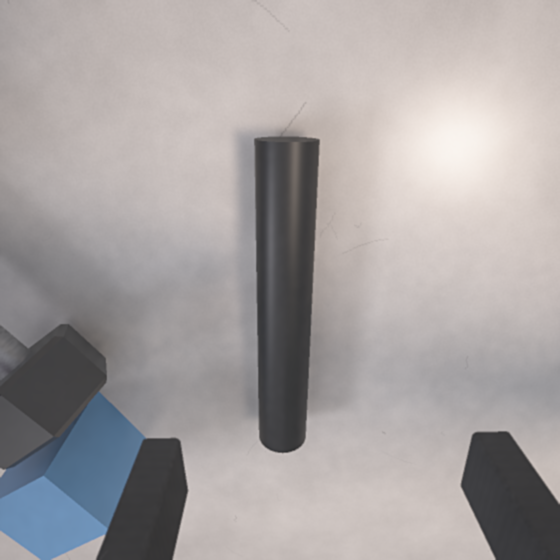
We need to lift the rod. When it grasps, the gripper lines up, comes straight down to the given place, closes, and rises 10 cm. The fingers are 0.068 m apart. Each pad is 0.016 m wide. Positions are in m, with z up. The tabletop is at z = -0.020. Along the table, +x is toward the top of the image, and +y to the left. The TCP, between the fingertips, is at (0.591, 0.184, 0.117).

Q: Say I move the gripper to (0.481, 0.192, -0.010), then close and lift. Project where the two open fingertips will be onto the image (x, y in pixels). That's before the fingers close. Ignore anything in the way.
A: (229, 426) and (335, 424)

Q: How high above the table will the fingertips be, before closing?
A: 0.010 m

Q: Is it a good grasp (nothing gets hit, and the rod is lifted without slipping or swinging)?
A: Yes.

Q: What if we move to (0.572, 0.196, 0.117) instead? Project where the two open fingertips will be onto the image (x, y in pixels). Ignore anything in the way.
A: (144, 519) and (403, 513)

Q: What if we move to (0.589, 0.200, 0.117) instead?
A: (117, 472) and (394, 467)

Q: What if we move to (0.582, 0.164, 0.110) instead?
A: (265, 467) and (518, 462)

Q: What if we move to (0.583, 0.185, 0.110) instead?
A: (188, 465) and (444, 460)
